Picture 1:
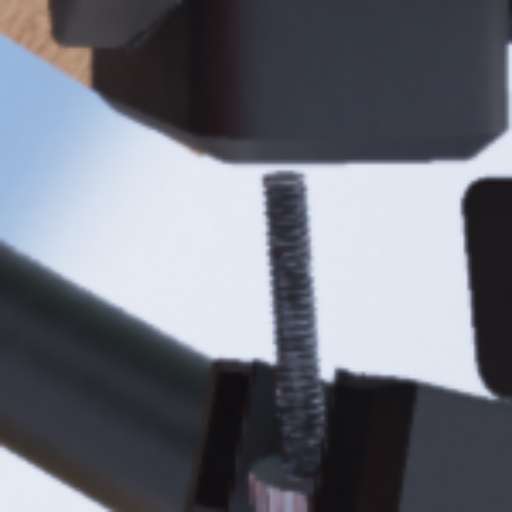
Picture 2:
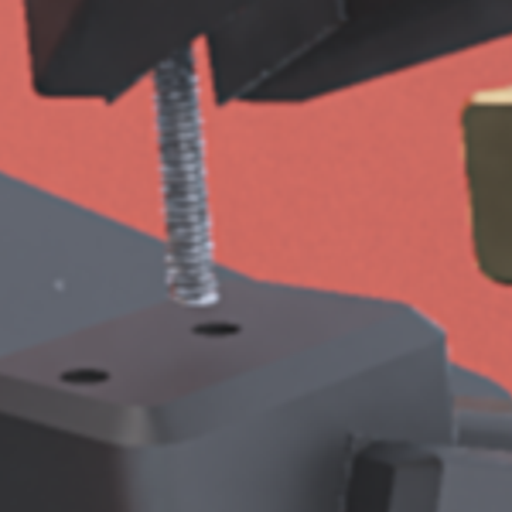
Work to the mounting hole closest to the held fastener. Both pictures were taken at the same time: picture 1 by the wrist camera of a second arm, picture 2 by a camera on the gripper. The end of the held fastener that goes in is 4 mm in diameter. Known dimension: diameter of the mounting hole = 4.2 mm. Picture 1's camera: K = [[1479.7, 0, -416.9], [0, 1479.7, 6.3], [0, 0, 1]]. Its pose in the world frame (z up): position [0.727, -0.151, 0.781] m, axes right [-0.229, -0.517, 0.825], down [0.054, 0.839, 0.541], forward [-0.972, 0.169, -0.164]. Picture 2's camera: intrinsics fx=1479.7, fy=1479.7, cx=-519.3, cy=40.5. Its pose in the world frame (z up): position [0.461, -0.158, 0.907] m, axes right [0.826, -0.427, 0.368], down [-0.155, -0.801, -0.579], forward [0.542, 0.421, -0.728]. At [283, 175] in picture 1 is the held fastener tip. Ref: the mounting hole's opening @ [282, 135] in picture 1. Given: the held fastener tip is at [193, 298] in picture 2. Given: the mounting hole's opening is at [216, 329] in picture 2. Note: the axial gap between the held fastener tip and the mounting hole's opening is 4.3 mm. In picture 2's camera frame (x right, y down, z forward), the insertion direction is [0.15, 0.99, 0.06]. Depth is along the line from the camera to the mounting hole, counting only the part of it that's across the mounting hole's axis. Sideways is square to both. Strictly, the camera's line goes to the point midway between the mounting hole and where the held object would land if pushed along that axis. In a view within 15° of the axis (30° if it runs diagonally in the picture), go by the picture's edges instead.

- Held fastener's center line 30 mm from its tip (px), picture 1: [307, 493]
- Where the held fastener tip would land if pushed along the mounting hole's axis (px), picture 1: [282, 128]
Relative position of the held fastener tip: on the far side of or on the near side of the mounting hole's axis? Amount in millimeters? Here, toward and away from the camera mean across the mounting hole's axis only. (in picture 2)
Near side, 5 mm
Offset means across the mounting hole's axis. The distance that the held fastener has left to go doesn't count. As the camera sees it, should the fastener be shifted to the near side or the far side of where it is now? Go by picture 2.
the far side
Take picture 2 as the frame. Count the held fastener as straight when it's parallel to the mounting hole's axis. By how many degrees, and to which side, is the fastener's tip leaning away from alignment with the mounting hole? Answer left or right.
2 degrees, left
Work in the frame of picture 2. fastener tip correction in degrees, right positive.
2
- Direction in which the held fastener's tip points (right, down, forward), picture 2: [0.15, 0.98, 0.14]
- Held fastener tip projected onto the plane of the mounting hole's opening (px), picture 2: [198, 344]
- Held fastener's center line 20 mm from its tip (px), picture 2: [174, 82]
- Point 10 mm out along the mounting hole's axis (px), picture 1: [284, 248]
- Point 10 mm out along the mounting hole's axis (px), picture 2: [204, 223]
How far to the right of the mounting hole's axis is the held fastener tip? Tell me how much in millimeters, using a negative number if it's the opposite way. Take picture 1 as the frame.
0
